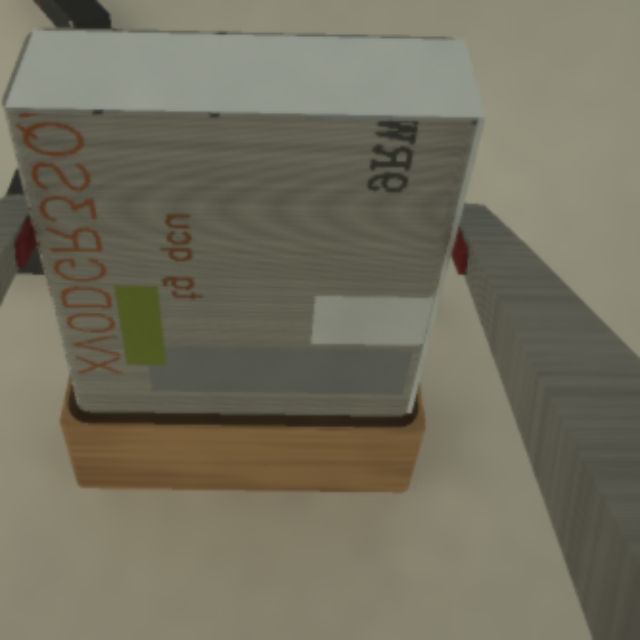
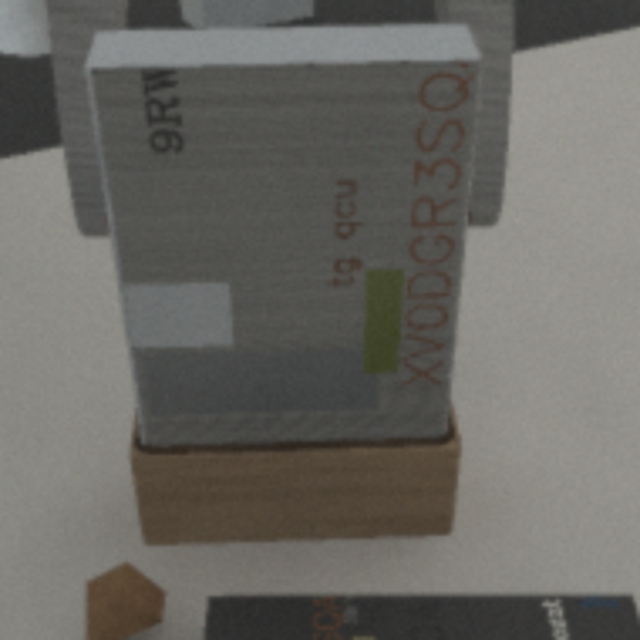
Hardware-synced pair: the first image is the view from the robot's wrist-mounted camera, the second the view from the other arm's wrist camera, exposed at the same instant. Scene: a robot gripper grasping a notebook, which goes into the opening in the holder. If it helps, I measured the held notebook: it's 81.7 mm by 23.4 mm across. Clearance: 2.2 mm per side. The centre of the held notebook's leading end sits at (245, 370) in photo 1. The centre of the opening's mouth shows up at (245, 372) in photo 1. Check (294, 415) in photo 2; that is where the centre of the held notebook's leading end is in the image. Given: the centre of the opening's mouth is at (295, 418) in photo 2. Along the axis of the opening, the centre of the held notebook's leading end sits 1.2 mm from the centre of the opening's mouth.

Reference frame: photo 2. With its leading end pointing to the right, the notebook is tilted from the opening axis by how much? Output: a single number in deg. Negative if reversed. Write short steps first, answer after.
Leading end at (294, 415)
50 mm back along its center line: (290, 250)
If it were straight, that would be at (290, 250)
The difference has a component of 0.0 px to the right
At about 4.13 px/mm, that's 0.0 / 4.13 = 0.0 mm
Its upper end leans asin(0.0 / 50) = 0° that way
Answer: 0
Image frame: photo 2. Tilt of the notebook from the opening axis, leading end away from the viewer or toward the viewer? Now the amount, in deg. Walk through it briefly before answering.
If it were straight, the notebook would be seen about 53° from end-on
It's seen about 53° from end-on
Its upper end leans 53 - 53 = 0°
Answer: 0 degrees
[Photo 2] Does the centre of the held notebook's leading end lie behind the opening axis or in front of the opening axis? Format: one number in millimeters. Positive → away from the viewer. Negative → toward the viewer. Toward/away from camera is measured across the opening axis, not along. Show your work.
Photo 2: leading end at (294, 415), opening at (295, 418)
Photo 1: leading end at (245, 370), opening at (245, 372)
Let g be the gap along the axis, d the offset away from photo 2's camera, and s the offset to the right in photo 2
s ≈ 0.0 mm
In photo 2 it looks 0.9 mm out along the axis: 0.79 g + 0.61 d = 0.9
In photo 1 it looks 0.6 mm out along the axis: 0.51 g - 0.86 d + 0.04 s = 0.6
Solving: g = 1.2 mm, d = 0.0 mm
Answer: 0.0
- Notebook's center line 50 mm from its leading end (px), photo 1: (245, 244)
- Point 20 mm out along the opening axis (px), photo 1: (245, 327)
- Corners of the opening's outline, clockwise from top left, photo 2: (141, 393), (444, 384), (458, 445), (133, 455)
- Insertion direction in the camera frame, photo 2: [0.00, 0.74, 0.67]
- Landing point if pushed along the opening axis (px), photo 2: (295, 418)
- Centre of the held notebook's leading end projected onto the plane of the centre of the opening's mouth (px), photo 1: (245, 372)
